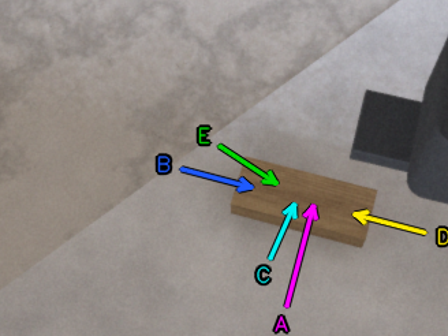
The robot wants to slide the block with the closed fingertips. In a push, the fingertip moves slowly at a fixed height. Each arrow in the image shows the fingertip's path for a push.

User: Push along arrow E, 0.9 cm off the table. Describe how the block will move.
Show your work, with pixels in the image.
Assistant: The push goes from [219, 146] to [275, 182].
In the image, it goes mostly right.
The center of mass is at [303, 201].
The push's line passes through the center of mass.
Pushing right, through the center of mass, slides it with almost no turn.
Answer: It slides along with almost no turn.
